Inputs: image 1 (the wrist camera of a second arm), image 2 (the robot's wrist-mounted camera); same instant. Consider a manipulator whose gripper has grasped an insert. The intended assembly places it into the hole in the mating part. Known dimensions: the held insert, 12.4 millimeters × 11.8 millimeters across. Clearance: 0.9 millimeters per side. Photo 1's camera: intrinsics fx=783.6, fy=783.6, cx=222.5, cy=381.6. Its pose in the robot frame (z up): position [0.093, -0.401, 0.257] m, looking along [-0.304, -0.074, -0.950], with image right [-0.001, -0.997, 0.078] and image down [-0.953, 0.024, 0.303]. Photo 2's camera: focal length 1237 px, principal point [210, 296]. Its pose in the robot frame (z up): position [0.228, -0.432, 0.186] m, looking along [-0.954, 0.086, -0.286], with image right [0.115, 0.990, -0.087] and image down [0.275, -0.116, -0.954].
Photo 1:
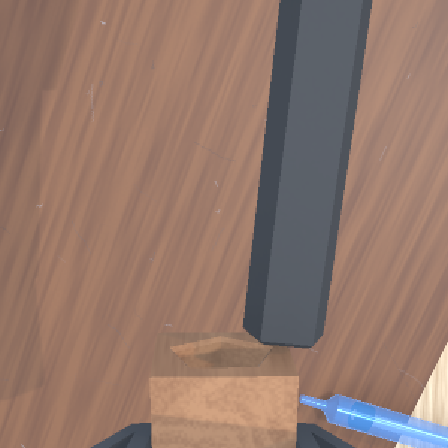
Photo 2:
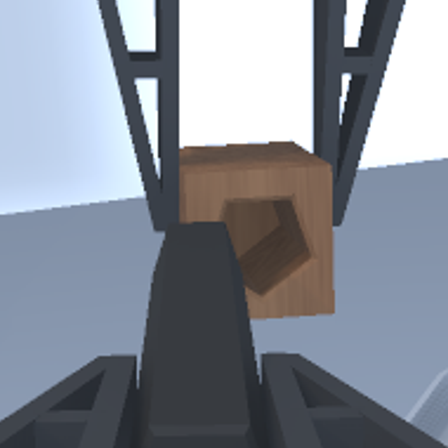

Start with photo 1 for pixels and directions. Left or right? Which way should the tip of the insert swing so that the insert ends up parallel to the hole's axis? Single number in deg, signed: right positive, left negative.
6
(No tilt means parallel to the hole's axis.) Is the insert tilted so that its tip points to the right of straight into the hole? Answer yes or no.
no
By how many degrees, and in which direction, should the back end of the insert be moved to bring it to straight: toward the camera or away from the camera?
2°, toward the camera
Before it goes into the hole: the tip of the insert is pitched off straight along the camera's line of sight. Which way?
Toward the lens
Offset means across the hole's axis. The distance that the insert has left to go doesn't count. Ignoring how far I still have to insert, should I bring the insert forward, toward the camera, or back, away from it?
I should bring it forward.
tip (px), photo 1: [283, 337]
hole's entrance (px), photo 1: [222, 352]
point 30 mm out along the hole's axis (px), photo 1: [222, 145]
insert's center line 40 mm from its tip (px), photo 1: [320, 53]
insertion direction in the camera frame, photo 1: [0.00, 0.94, 0.35]
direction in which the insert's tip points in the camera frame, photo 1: [-0.10, 0.94, 0.32]
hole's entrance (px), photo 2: [261, 245]
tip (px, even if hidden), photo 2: [197, 258]
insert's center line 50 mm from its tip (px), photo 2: [198, 372]
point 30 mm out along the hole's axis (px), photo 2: [299, 294]
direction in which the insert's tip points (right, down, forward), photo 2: [-0.01, -0.26, 0.97]
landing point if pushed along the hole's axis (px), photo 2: [195, 255]
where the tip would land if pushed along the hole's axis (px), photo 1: [283, 350]
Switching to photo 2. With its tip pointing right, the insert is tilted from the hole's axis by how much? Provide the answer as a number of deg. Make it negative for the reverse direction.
6
